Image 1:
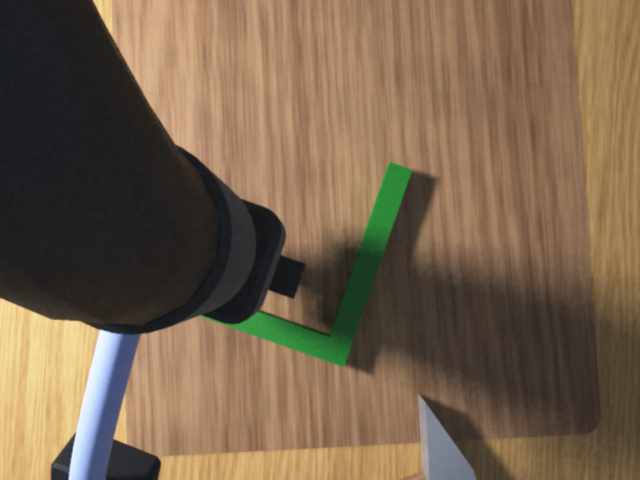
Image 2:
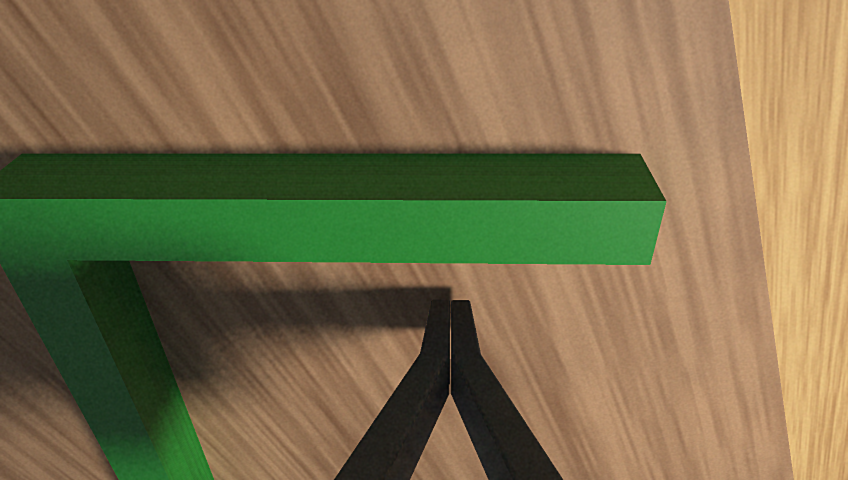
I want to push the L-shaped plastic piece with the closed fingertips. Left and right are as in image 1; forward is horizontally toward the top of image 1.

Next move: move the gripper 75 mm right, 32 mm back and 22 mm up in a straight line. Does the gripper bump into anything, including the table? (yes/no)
no
